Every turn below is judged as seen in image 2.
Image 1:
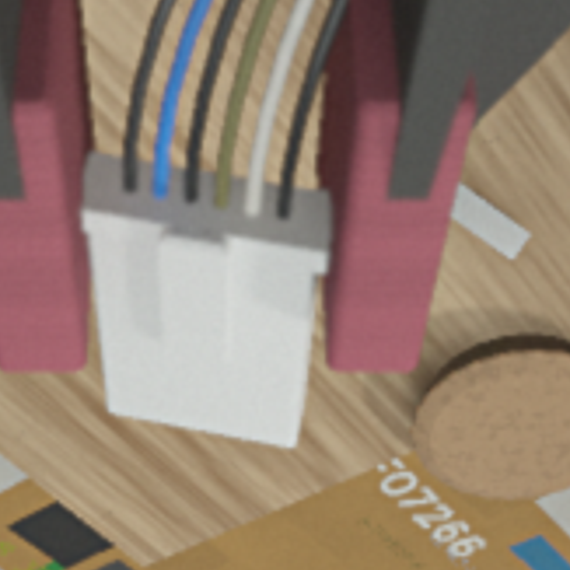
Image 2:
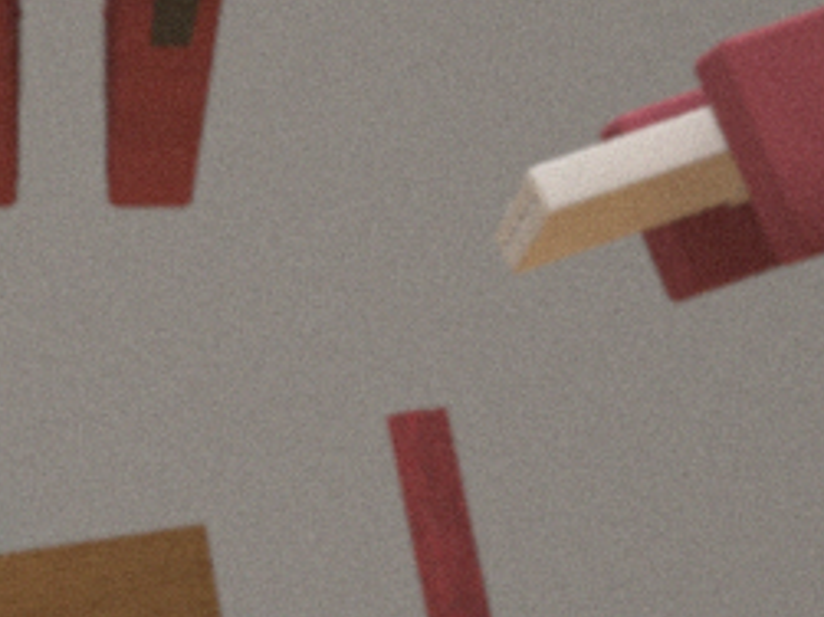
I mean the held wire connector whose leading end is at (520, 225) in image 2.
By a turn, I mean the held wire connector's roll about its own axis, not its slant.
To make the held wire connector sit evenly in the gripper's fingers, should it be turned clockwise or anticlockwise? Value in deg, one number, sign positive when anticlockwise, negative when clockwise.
-13
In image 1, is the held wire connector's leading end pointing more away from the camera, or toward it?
Away
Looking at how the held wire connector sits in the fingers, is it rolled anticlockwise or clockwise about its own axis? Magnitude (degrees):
13° anticlockwise
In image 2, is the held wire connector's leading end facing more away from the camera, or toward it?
Toward
